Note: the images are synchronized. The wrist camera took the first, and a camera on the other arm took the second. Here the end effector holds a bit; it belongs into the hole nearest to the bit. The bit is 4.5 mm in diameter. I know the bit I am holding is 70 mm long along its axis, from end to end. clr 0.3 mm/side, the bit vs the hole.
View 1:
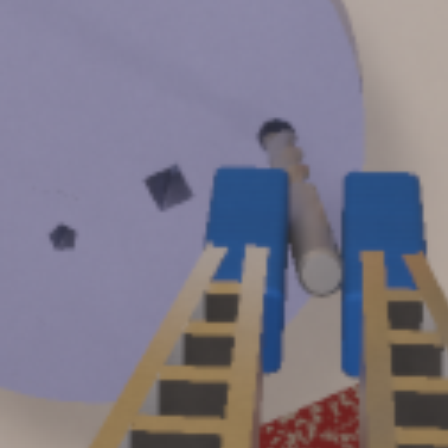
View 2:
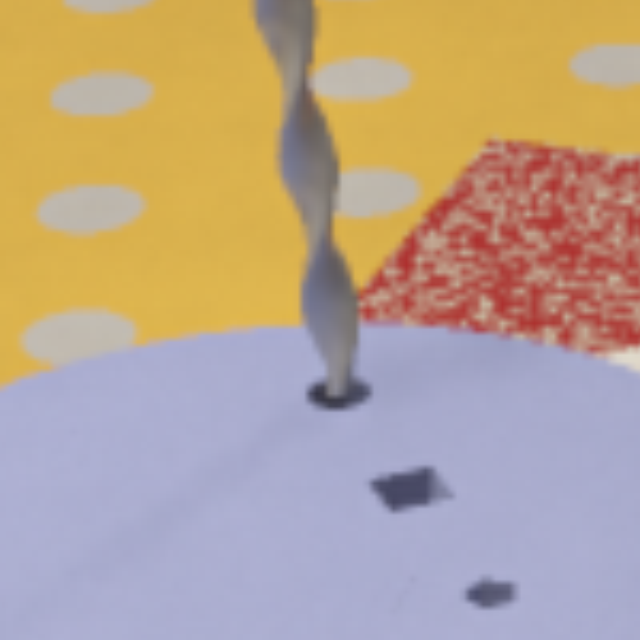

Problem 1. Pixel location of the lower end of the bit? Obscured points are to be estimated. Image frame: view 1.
x=280, y=139
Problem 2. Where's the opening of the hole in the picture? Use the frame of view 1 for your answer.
x=277, y=137
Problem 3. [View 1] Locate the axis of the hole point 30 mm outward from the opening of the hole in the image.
x=269, y=207
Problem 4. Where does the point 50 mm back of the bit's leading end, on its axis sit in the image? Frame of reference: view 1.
x=306, y=225
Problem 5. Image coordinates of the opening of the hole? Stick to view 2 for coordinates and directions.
x=338, y=393
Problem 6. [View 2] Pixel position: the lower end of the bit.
x=341, y=386
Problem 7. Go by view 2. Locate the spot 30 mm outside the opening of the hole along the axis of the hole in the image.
x=313, y=15
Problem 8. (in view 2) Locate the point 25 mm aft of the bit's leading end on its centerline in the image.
x=292, y=65
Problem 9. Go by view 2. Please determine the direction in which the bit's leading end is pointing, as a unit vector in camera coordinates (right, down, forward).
[0.14, 0.81, 0.57]
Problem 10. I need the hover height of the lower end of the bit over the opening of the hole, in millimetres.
0.3 mm
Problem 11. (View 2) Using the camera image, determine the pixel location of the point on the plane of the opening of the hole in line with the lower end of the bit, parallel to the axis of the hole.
x=342, y=390
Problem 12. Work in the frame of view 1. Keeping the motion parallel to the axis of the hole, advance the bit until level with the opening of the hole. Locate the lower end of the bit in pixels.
x=280, y=139
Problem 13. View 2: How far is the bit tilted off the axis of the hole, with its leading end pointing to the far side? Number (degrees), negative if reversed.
-6
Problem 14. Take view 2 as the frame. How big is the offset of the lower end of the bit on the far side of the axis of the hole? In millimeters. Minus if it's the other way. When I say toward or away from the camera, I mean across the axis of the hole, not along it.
0.4
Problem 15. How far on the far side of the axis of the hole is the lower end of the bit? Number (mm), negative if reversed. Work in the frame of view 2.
0.4
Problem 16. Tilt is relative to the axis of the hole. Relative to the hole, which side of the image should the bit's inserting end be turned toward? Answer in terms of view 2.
Left
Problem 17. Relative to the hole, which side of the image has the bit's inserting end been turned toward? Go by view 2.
Right
